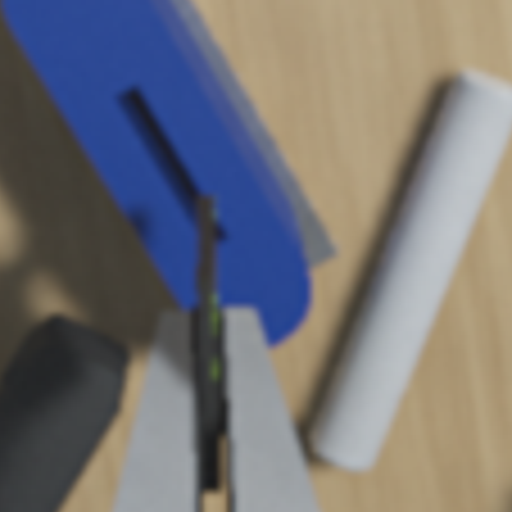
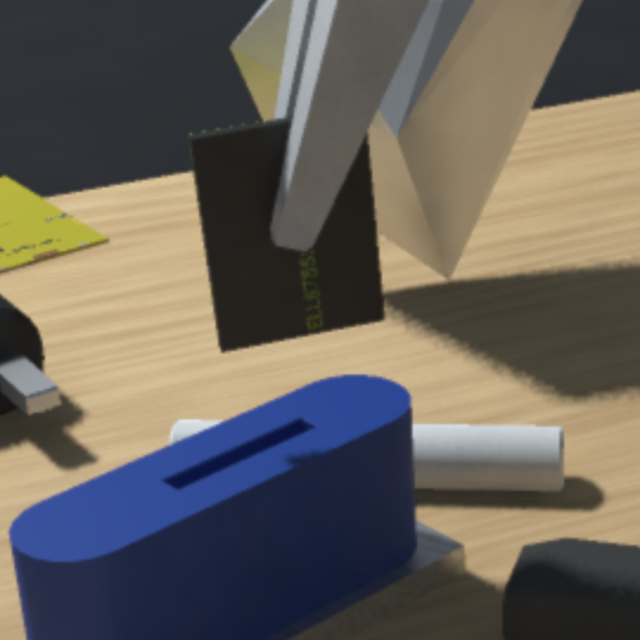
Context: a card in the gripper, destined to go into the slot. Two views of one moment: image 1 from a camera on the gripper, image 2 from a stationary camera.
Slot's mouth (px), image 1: (171, 169)
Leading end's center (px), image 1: (209, 284)
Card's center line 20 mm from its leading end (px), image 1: (209, 344)
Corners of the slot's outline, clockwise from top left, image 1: (113, 98), (136, 85), (227, 239), (205, 251)
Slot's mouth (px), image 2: (241, 452)
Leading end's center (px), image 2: (302, 334)
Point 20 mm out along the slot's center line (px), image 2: (230, 325)
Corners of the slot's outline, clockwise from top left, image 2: (162, 480), (301, 417), (317, 425), (178, 489)
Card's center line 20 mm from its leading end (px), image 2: (287, 204)
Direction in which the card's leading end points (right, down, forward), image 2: [0.09, 0.85, 0.52]
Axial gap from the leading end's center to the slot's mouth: 14.9 mm
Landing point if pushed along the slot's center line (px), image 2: (309, 426)
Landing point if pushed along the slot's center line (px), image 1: (206, 242)
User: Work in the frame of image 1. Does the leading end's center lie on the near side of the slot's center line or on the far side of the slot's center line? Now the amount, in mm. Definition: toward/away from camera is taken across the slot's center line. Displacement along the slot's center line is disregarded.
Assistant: 10.9 mm to the far side
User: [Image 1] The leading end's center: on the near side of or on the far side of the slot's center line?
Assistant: Far side
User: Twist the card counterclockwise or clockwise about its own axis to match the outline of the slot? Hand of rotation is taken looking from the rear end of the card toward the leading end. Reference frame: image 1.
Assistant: Counterclockwise
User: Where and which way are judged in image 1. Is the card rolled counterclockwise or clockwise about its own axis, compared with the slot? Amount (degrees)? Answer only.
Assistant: 28 degrees clockwise
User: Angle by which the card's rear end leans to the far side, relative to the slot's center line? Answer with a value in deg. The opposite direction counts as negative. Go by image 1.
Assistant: -3
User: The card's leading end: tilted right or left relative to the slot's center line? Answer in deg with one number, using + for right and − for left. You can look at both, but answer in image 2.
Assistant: 3
